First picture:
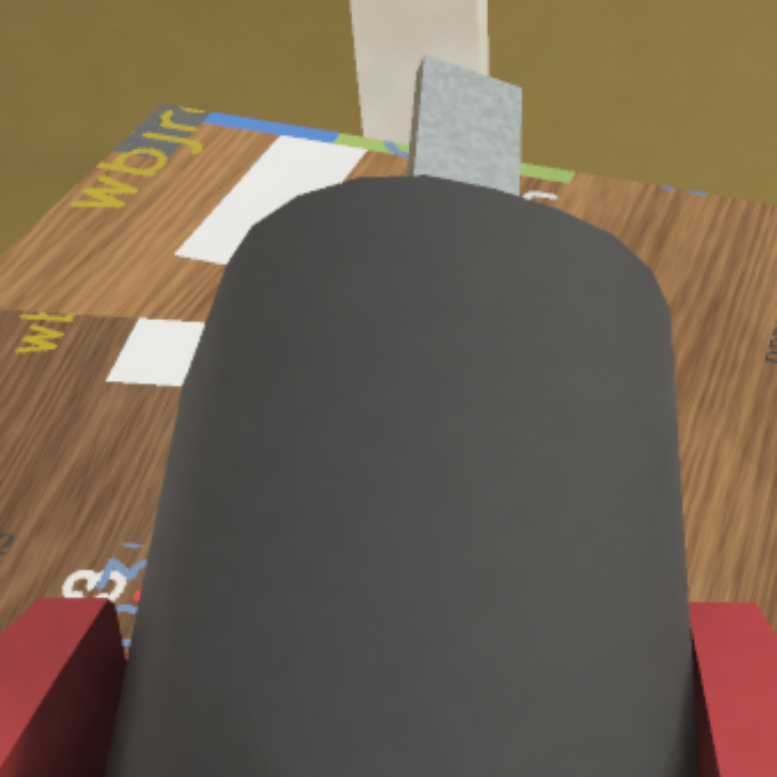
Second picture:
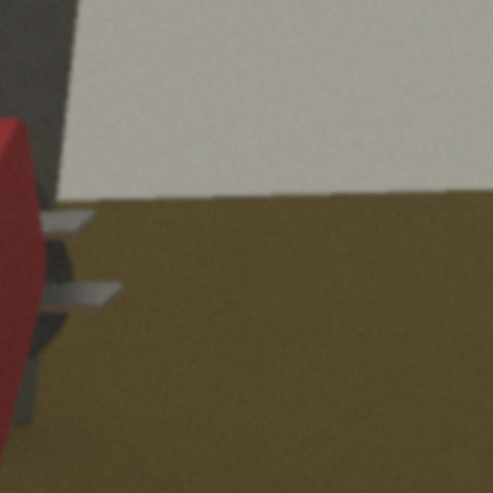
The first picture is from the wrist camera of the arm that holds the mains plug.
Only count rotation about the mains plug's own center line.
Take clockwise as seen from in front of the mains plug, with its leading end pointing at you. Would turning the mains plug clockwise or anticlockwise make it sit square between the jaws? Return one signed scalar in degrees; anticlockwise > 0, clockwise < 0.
-24
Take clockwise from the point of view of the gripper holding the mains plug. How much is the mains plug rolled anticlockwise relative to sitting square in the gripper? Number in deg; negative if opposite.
-24
